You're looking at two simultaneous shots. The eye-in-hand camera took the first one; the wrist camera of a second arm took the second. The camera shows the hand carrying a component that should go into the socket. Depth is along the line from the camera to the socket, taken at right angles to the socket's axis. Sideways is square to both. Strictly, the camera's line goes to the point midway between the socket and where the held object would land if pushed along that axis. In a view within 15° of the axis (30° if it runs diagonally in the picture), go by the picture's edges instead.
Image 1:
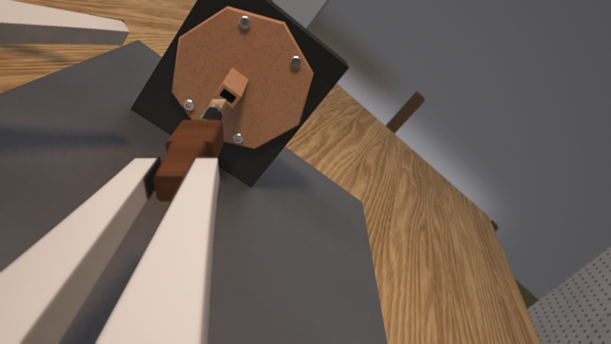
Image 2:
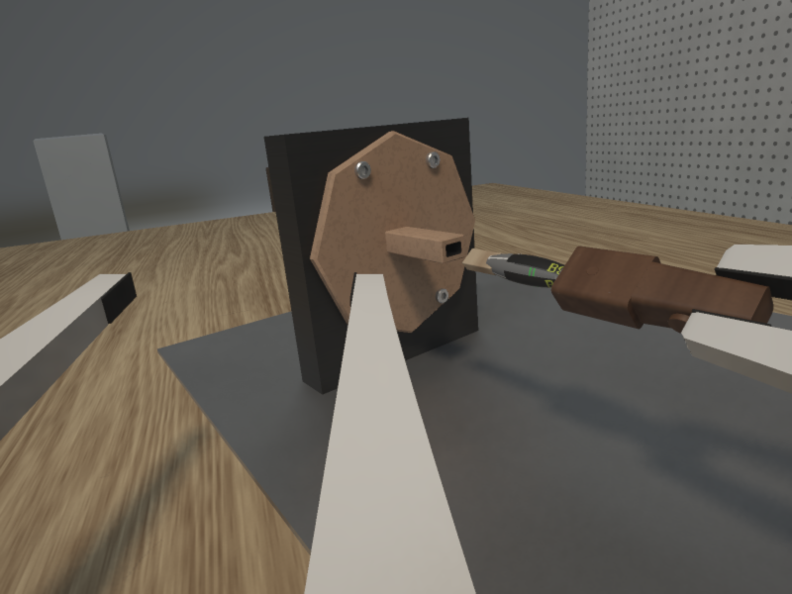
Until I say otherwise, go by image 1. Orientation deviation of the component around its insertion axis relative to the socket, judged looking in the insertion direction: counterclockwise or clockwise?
counterclockwise

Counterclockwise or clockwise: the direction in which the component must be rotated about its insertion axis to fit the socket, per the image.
clockwise

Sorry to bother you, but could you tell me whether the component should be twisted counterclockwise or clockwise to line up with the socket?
Clockwise

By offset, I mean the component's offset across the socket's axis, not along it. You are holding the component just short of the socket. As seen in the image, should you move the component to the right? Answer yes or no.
Yes

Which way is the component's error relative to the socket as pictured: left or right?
Left

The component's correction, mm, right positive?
1.9 mm

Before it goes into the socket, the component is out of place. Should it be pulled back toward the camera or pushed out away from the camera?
Pulled back
